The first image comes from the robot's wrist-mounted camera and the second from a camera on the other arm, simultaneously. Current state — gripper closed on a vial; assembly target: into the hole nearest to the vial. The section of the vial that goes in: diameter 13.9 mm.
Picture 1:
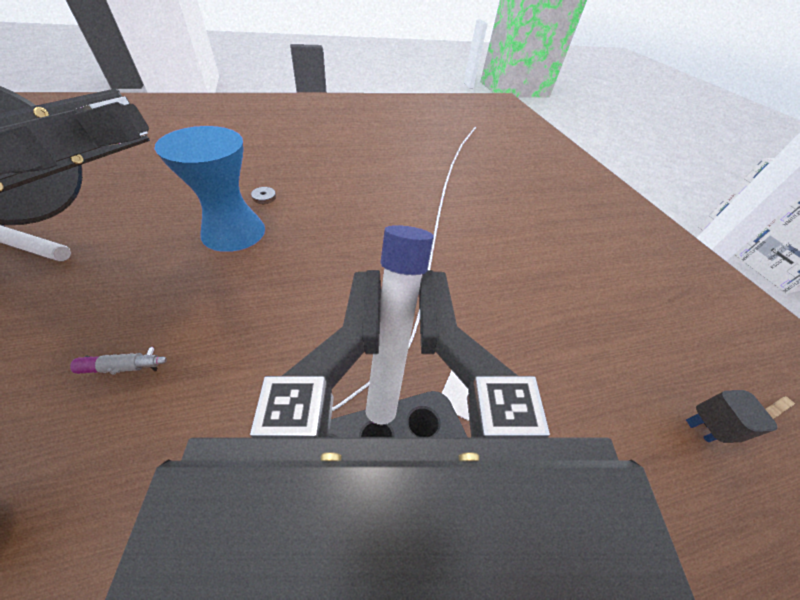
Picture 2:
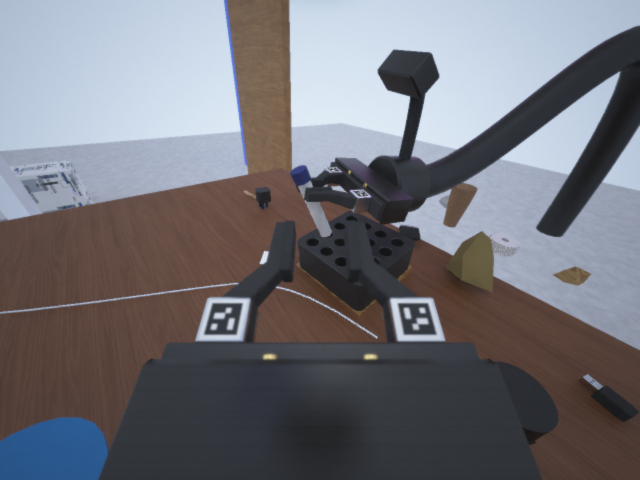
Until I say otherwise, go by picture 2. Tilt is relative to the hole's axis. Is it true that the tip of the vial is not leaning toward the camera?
Yes
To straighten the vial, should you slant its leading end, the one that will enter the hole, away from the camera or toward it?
toward
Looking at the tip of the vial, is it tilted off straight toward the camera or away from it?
Away
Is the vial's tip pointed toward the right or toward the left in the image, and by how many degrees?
Toward the right, 18.5°
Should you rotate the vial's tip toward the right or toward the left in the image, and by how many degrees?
Toward the left, 18.5°
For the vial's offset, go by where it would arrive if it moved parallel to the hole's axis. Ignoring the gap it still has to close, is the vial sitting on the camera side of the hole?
No
